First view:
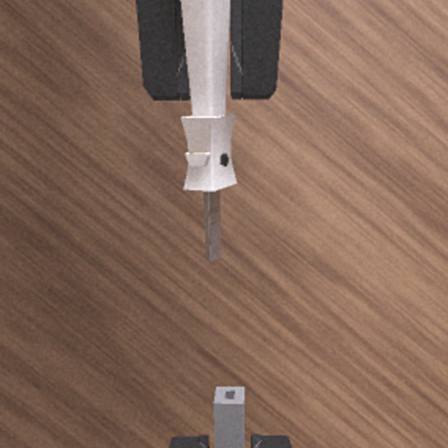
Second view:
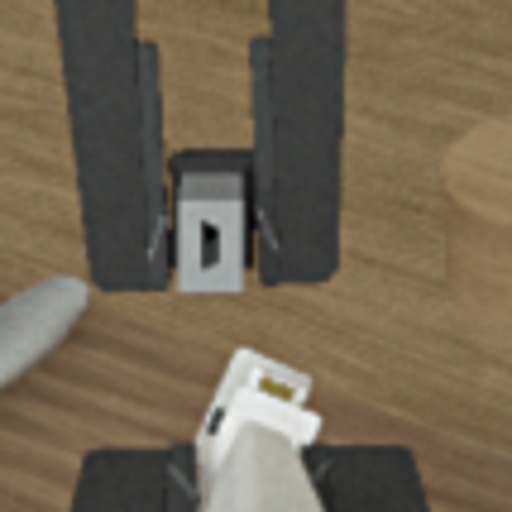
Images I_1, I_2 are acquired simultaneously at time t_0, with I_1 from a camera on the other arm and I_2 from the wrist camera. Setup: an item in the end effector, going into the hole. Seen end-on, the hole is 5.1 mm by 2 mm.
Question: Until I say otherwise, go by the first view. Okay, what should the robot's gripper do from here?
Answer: Turn the item 24 degrees counterclockwise, as seen from its rear end. Shift the item 3.2 mm right and 6.7 mm towards the camera. Then push it straight in.

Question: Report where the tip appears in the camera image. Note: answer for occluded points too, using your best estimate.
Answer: (212, 259)

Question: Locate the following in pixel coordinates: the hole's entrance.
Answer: (229, 394)

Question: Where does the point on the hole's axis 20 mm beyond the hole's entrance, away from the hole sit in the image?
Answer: (229, 304)

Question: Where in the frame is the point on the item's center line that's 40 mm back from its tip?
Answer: (207, 41)

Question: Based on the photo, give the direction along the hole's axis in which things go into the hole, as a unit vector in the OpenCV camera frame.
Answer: [0.01, 0.91, 0.43]

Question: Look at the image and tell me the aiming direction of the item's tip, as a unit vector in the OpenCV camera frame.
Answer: [0.02, 0.90, 0.44]

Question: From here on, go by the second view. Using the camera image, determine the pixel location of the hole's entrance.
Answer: (210, 245)

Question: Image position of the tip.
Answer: (247, 378)

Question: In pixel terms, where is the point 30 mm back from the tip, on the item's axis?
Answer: (253, 471)

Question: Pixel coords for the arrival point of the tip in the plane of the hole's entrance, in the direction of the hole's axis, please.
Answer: (246, 308)

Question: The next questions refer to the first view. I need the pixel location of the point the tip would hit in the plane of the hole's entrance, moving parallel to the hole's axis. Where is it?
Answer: (214, 383)

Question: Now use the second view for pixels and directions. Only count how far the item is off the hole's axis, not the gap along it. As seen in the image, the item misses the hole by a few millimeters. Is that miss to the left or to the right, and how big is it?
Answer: To the right, 3.6 mm
